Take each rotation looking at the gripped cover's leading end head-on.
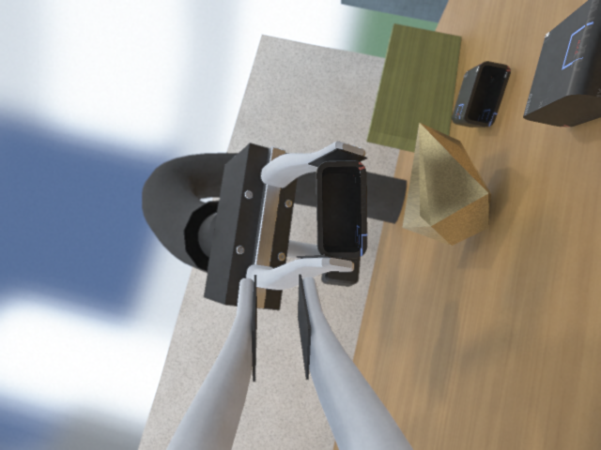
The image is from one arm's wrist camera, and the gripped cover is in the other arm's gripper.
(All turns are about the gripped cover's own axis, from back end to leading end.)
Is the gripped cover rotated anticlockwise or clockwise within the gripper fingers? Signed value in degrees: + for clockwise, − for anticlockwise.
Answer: -7.7
